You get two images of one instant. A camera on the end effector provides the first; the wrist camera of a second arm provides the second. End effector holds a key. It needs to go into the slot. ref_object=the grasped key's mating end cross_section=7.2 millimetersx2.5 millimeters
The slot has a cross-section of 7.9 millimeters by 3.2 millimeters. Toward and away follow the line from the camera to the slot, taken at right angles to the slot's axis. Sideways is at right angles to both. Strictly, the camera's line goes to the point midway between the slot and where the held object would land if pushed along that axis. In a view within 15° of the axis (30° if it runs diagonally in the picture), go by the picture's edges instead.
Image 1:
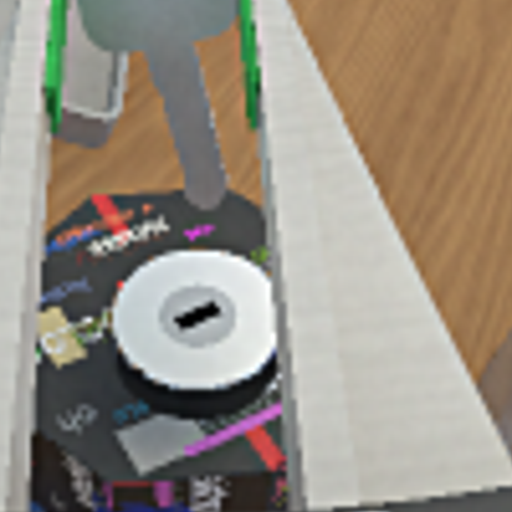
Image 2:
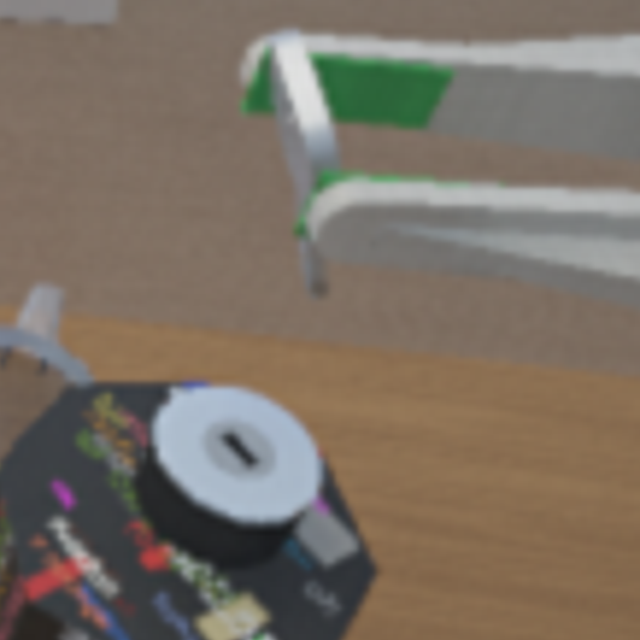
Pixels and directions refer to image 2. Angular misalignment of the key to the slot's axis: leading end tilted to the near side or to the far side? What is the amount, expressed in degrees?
far side, 26 degrees
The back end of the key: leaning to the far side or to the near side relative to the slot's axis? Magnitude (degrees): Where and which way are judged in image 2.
near side, 26 degrees
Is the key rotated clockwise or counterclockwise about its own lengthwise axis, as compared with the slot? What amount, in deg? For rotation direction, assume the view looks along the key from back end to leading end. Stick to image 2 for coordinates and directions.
Hard to tell from this view: somewhere between 48 degrees clockwise and 15 degrees clockwise. A closer look or another angle would help.
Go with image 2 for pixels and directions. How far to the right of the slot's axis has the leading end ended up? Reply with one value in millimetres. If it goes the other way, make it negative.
-1
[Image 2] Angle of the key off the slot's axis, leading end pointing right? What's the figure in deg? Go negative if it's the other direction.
15
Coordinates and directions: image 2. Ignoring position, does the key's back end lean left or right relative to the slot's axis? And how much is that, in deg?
left, 15 degrees
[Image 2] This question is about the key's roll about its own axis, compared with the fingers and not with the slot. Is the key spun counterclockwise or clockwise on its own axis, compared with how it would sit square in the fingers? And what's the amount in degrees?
Can't tell exactly from this view: somewhere between 19 degrees clockwise and 14 degrees counterclockwise. I'd look again from closer, or from another side.
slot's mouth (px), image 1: [198, 316]
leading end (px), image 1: [208, 205]
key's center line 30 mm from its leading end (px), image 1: [165, 30]
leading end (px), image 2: [316, 291]
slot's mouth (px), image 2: [239, 449]
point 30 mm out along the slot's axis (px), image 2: [303, 326]
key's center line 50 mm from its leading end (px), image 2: [301, 86]
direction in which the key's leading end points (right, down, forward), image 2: [0.18, 0.47, 0.87]
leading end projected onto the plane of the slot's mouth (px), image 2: [239, 442]
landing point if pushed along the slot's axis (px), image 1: [206, 317]
